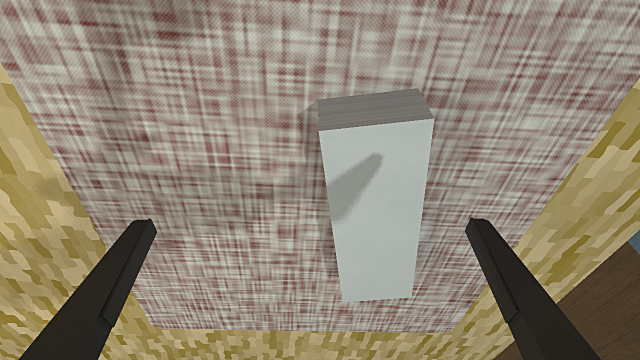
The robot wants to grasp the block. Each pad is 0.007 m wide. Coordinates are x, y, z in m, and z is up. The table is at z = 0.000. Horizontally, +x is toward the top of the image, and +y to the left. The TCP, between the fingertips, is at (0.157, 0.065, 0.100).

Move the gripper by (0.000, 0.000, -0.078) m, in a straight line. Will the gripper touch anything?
Yes

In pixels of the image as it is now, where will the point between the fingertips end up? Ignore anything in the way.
(312, 112)

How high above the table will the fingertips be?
0.021 m

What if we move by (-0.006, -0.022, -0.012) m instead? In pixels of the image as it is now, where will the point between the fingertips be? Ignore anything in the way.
(370, 211)

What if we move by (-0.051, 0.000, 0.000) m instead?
(314, 299)

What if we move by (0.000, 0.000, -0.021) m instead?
(312, 185)
